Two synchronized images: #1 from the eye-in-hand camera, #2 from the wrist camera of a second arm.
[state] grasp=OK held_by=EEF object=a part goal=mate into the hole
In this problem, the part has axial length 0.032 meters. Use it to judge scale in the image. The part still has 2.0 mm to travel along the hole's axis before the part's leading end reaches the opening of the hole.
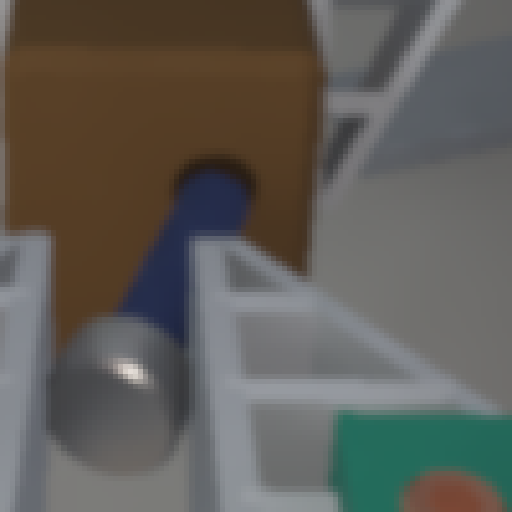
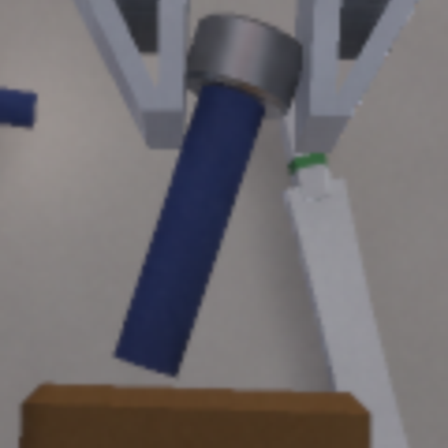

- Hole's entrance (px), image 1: x=216, y=191
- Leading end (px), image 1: x=214, y=203
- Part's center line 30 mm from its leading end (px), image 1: x=114, y=405
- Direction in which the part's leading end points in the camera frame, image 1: [0.31, -0.43, 0.85]
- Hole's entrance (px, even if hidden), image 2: x=141, y=389
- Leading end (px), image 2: x=144, y=367
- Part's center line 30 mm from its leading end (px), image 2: x=247, y=57
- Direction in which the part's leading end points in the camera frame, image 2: [-0.31, 0.95, 0.03]
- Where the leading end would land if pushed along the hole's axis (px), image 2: x=144, y=389
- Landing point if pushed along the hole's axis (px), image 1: x=213, y=191
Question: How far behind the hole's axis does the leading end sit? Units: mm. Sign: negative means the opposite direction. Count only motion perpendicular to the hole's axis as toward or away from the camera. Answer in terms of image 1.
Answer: -0.1
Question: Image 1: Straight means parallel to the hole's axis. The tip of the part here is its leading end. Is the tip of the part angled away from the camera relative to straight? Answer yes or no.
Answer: yes
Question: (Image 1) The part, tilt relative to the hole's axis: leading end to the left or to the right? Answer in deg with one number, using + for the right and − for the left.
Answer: 16
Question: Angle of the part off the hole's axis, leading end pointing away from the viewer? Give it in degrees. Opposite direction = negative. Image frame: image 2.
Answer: 3
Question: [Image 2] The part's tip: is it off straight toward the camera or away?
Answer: Away, by 3°.
